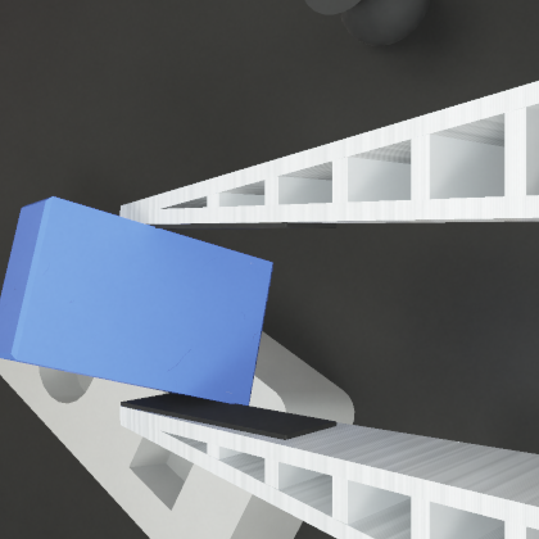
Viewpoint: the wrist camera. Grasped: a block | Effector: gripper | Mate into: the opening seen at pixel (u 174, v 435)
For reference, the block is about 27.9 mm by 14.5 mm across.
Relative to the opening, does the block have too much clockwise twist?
No.
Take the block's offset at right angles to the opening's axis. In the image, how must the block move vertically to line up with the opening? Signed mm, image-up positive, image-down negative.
-21.2 mm
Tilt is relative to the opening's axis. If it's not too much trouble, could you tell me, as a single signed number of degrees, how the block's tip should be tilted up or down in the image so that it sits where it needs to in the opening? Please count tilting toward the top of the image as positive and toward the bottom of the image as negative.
+11°
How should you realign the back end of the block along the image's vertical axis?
Tilt it down
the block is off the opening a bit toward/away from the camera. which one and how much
toward, 33.8 mm
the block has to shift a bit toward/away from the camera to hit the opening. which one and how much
away, 33.8 mm
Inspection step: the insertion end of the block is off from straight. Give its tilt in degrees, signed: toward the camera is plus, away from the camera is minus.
18°
